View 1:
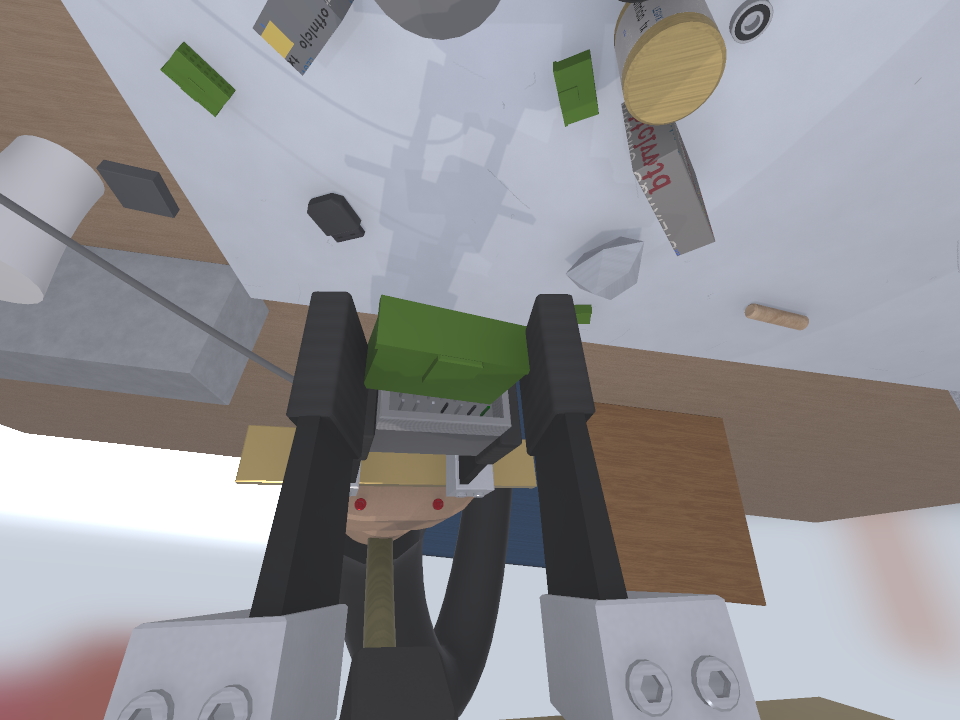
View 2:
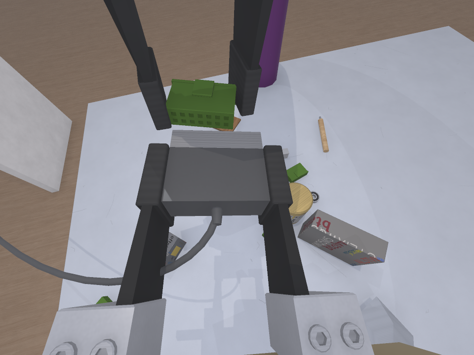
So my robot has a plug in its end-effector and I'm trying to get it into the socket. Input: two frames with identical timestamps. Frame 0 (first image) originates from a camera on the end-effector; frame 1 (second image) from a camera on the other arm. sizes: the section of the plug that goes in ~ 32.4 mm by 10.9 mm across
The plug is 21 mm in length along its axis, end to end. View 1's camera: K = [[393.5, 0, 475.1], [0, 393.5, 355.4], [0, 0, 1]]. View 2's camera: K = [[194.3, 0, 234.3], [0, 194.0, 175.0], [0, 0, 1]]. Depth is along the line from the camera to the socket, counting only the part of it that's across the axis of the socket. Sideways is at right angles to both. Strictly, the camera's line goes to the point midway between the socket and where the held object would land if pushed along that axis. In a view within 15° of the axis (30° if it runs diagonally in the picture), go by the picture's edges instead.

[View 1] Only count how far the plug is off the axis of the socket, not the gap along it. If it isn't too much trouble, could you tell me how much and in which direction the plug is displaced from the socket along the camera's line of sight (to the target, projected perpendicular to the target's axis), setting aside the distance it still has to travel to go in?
5 mm toward the camera

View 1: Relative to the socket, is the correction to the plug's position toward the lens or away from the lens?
Away from the lens

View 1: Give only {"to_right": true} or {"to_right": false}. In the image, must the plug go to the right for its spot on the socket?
{"to_right": true}

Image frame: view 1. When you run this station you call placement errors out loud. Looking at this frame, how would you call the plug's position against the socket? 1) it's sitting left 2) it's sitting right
1

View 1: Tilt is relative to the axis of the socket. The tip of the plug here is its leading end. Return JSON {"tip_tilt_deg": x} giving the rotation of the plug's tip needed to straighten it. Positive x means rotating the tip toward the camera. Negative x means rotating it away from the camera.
{"tip_tilt_deg": -2}

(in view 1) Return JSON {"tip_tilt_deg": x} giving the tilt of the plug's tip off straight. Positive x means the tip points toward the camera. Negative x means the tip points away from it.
{"tip_tilt_deg": 2}

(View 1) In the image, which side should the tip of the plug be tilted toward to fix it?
Right

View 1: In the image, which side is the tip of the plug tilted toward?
Left

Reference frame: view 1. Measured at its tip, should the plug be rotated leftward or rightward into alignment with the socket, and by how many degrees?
Rightward, 4°
